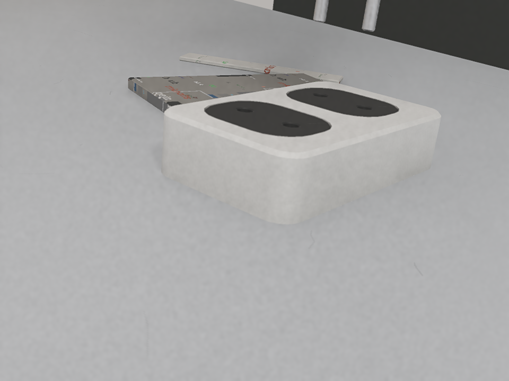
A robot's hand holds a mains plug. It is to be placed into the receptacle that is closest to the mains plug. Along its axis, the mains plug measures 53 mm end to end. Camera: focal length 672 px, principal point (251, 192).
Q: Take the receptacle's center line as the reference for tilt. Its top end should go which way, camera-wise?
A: Toward the camera.

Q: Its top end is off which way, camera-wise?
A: Away from the camera.

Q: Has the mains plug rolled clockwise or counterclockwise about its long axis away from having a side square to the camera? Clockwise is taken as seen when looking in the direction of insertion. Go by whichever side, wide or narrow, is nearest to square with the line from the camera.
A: clockwise

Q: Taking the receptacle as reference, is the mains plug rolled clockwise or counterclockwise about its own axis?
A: counterclockwise

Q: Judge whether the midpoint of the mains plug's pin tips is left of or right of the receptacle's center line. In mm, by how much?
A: 3.5 mm left
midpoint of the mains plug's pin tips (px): (343, 26)
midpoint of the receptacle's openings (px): (342, 101)
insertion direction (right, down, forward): [-0.10, 0.92, 0.37]
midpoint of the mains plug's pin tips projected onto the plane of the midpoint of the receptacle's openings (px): (332, 98)
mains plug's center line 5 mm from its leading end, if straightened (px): (345, 11)
